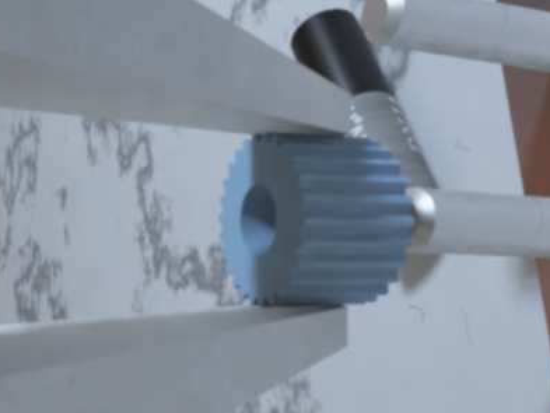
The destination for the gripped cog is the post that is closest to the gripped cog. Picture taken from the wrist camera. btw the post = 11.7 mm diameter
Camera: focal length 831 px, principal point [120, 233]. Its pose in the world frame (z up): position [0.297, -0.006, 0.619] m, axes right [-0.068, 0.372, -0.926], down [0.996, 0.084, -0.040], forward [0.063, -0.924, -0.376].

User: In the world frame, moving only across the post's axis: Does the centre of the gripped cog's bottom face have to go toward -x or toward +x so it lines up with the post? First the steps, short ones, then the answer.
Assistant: Move toward the bottom of the picture ≈ -0.7 mm, along [1.00, 0.03, 0.00]
Move further from the camera ≈ 0.8 mm, along [0.03, -1.00, 0.00]
x: -0.7 × 1.0 + 0.8 × 0.03 = -0.7 mm
Answer: -x

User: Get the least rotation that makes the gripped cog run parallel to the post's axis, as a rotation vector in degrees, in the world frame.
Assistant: [-2, -2, 0]

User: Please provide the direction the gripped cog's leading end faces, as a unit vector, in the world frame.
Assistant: [-0.04, 0.04, -1.00]

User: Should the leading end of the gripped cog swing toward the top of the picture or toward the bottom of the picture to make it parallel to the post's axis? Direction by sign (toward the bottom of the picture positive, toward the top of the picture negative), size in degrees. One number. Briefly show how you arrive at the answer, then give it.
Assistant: Leading end at [358, 220]
10 mm back along its center line: [308, 220]
If it were straight, that would be at [309, 218]
The difference has a component of 2.2 px toward the bottom of the picture
At about 5.97 px/mm, that's 2.2 / 5.97 = 0.4 mm
Its tail end leans asin(0.4 / 10) = 2° that way, so its leading end points toward the top of the picture
Answer: +2

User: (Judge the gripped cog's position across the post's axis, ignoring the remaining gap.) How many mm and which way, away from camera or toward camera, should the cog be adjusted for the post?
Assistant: 0.8 mm away from the camera.

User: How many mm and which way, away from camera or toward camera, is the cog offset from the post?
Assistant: 0.8 mm toward the camera.

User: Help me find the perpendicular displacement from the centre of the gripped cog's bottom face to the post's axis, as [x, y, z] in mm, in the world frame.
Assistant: [-0.6, -0.8, 0.0]

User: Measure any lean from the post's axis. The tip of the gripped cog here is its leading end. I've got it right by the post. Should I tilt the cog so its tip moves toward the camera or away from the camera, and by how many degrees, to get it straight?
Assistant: Tip away from the camera, 2°

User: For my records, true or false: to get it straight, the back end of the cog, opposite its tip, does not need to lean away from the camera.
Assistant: True
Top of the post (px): [402, 219]
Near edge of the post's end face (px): [418, 220]
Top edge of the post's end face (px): [404, 198]
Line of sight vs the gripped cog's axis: 54°
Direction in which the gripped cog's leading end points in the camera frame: [0.94, 0.00, 0.34]
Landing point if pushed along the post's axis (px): [405, 223]
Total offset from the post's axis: 1.0 mm
